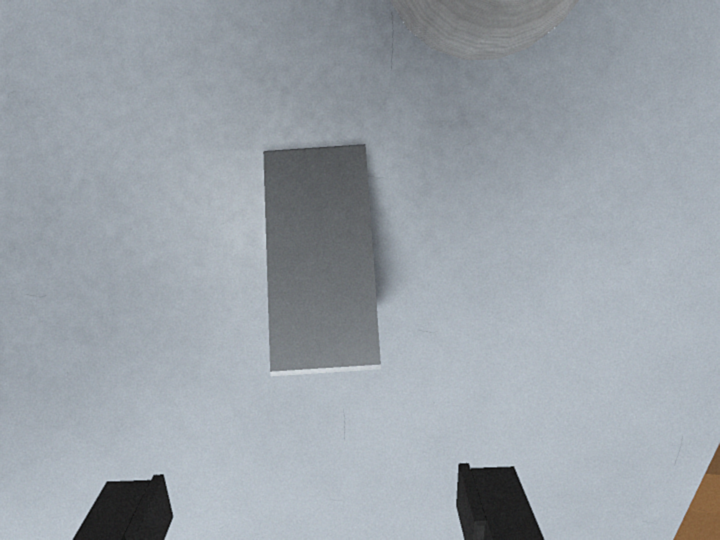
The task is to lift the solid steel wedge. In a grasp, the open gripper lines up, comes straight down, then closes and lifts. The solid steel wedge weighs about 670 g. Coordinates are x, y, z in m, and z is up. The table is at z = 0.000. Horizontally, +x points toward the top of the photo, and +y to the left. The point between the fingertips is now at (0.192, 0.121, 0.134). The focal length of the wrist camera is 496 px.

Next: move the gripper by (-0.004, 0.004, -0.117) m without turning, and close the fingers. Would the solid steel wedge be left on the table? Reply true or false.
false
